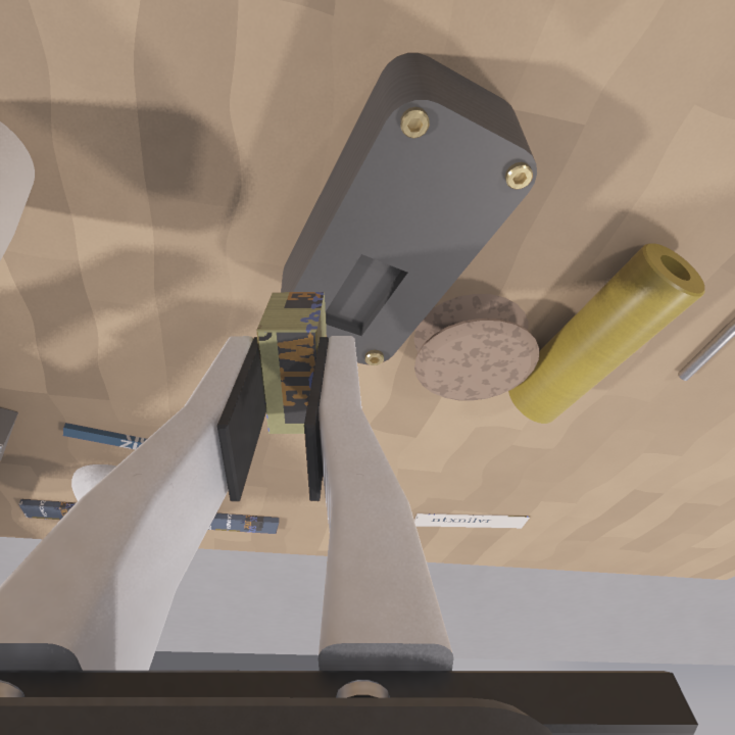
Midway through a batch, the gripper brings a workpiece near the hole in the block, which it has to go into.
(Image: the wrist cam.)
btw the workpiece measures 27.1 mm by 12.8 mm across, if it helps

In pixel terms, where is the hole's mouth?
(361, 298)

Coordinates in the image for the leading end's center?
(302, 340)

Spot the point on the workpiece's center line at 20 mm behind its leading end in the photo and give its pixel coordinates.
(292, 380)

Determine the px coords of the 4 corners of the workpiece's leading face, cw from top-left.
(272, 291), (324, 291), (328, 385), (281, 385)

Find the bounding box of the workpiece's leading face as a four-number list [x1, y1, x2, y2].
[272, 291, 328, 385]

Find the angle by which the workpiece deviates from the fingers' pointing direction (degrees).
0°

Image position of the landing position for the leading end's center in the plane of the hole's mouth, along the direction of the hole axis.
(305, 288)

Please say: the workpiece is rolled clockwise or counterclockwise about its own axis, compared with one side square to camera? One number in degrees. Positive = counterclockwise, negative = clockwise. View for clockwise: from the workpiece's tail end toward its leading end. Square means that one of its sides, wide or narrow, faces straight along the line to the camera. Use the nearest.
16

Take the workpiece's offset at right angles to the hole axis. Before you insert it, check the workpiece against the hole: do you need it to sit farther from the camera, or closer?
Farther

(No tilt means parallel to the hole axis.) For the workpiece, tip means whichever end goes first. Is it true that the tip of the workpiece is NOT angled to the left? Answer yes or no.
yes

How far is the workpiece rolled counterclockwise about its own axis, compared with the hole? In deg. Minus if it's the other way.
27

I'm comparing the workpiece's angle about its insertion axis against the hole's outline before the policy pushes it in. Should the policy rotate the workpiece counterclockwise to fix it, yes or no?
No.

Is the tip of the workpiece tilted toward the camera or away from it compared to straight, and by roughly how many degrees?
Away from the camera, 21°
